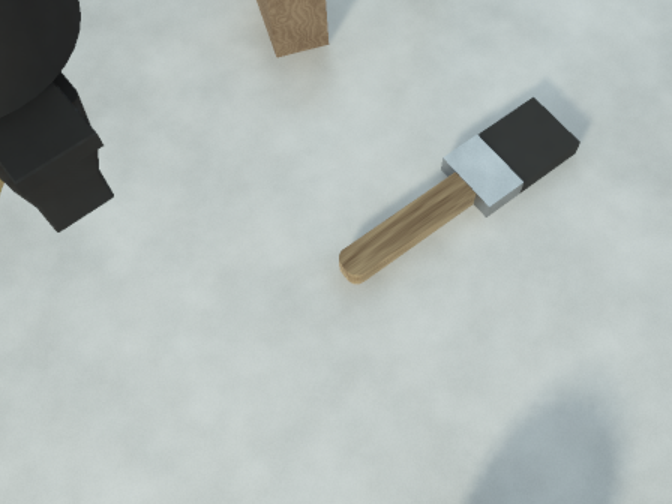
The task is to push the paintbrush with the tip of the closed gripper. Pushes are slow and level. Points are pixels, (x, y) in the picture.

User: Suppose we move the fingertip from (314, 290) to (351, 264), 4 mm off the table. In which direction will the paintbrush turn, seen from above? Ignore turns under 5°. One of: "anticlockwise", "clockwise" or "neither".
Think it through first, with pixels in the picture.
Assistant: In the picture, it goes mostly right.
The center of mass is at (470, 183).
The push's line passes through the center of mass.
Pushing right, through the center of mass, slides it with almost no turn.
Answer: neither
